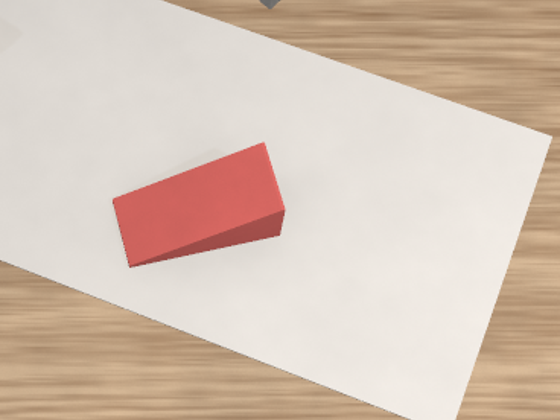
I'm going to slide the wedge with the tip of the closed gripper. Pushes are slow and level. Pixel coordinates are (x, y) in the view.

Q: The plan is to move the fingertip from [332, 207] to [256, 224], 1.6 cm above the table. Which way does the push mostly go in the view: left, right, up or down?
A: left

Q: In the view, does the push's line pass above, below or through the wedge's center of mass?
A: Below it

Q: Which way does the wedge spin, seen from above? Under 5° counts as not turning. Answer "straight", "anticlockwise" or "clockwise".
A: clockwise
